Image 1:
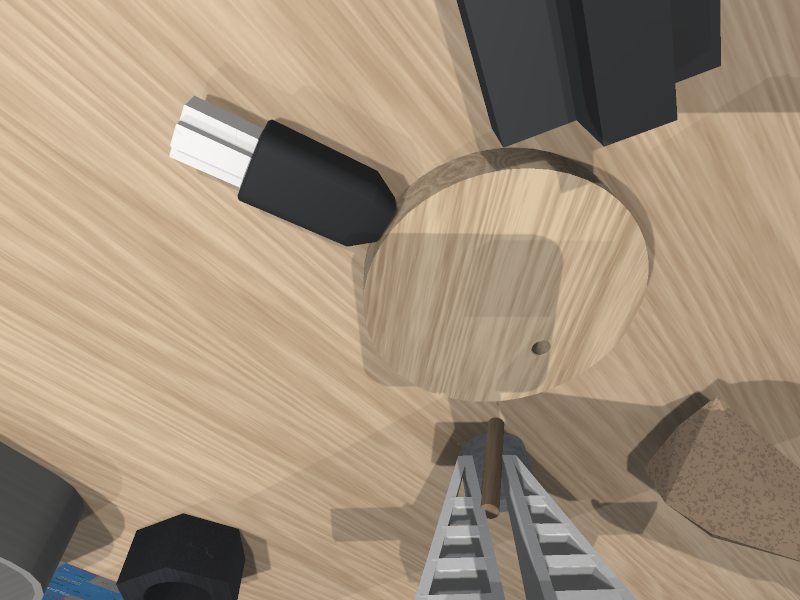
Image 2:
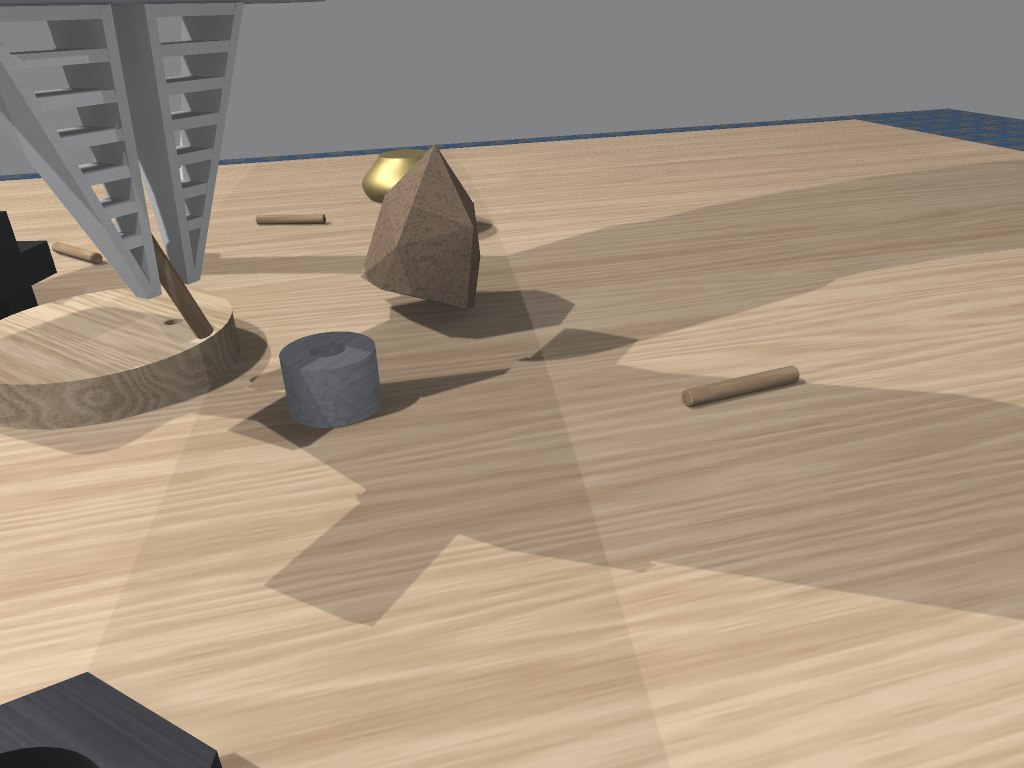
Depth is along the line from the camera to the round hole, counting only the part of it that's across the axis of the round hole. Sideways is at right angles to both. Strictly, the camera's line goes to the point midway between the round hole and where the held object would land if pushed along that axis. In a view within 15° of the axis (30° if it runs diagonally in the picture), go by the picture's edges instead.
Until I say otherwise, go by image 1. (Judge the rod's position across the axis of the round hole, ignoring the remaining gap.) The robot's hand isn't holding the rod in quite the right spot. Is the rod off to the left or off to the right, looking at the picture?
It's off to the left.
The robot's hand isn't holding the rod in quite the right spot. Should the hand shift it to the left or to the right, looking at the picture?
It should shift it to the right.
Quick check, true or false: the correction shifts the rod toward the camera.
True
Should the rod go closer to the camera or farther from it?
Closer
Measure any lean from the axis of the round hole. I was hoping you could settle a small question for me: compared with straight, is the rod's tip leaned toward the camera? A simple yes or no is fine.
No
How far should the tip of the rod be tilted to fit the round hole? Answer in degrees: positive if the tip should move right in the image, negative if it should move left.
-11°
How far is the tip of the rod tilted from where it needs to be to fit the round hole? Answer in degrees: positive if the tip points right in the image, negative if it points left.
+11°
